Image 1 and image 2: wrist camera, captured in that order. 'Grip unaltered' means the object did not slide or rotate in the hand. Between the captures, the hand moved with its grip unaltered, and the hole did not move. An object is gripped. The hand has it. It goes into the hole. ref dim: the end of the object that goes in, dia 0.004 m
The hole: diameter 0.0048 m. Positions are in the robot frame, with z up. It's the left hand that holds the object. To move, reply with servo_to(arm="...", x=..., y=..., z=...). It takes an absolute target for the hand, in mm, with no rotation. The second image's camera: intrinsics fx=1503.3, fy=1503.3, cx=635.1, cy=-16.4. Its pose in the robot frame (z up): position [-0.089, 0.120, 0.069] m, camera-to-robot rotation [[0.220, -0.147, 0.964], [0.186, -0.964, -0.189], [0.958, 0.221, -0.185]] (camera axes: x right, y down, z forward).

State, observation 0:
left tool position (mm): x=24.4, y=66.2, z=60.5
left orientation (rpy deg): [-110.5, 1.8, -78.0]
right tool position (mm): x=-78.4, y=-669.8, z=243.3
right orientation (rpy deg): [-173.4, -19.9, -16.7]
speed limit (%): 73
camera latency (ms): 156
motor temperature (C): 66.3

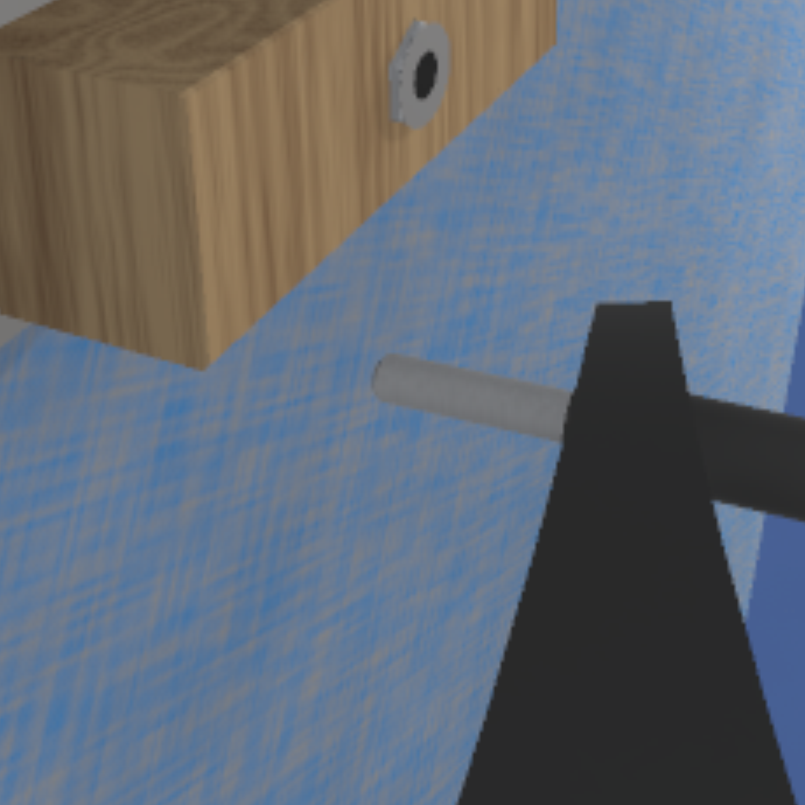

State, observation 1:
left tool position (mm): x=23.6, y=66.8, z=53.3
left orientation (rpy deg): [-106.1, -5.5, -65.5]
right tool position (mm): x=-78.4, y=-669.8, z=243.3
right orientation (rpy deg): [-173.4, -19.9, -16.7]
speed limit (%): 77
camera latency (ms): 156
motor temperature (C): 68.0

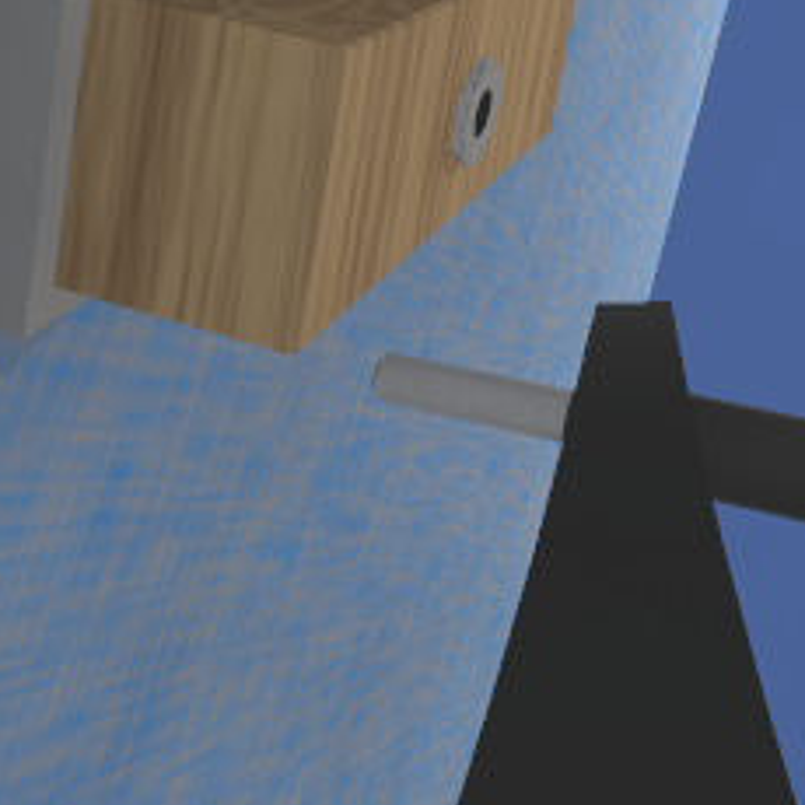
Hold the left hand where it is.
servo_to(arm="left", x=23.6, y=66.8, z=53.3)
